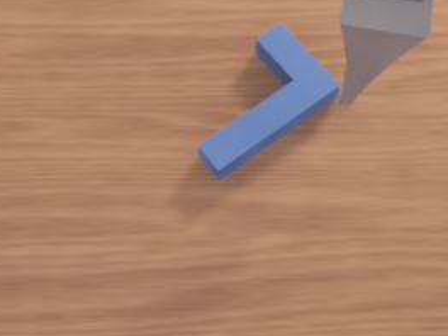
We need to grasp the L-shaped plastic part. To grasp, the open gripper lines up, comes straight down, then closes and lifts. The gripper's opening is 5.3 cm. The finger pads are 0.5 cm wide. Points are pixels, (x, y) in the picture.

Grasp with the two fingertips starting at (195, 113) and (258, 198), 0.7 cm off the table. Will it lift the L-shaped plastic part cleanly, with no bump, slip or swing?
Yes.
